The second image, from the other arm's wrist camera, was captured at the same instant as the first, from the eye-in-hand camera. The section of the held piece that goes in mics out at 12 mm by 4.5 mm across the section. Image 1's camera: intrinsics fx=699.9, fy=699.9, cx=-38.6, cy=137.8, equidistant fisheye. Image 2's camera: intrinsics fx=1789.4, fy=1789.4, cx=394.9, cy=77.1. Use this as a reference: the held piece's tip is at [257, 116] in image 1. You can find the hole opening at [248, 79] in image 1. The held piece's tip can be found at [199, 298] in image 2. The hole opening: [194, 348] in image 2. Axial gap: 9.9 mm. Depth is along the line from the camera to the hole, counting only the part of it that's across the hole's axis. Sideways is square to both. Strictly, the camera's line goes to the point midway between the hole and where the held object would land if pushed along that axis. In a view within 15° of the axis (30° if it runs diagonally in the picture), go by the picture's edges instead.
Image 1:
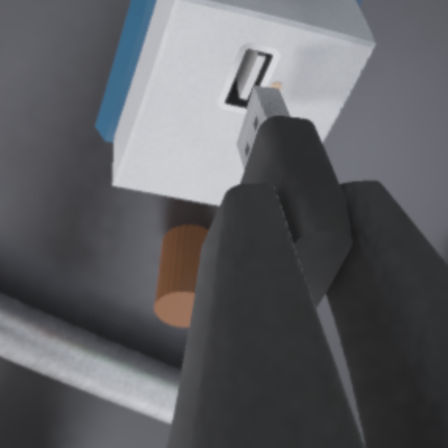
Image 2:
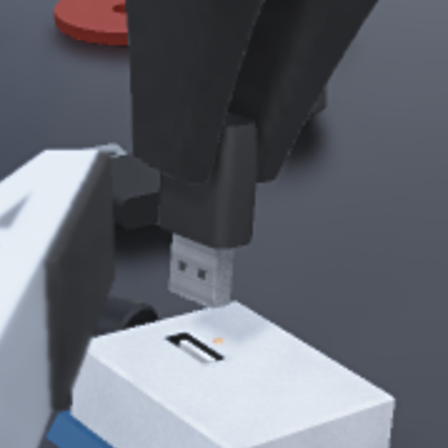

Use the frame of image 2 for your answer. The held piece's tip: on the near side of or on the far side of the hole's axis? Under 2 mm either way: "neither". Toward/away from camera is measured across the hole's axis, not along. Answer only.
neither
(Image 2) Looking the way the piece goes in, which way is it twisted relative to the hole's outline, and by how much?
Counterclockwise, 5°
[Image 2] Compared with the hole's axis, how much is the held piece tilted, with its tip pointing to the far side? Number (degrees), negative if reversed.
-6
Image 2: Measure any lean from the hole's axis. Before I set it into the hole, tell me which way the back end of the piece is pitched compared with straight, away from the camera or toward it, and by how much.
Away from the camera by 6°
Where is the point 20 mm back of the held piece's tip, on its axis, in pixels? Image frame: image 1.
[285, 200]
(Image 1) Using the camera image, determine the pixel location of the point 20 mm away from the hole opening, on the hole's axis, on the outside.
[264, 160]
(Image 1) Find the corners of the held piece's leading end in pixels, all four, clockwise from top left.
[253, 84], [279, 87], [260, 145], [235, 143]
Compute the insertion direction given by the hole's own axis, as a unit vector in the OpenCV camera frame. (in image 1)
[0.18, -0.68, 0.71]
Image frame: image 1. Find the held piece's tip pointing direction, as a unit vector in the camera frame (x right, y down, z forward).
[0.12, -0.62, 0.78]
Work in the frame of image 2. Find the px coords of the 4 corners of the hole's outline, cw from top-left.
[162, 337], [185, 331], [227, 358], [204, 365]
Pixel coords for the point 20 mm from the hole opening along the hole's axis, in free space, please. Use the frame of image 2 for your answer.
[203, 247]
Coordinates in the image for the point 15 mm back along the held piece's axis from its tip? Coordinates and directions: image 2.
[205, 218]
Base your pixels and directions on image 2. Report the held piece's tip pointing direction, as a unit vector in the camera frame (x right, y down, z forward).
[-0.09, 0.98, 0.20]
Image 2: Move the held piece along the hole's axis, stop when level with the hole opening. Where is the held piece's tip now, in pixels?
[194, 347]
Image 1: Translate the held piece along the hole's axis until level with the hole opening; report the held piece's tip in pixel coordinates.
[249, 78]
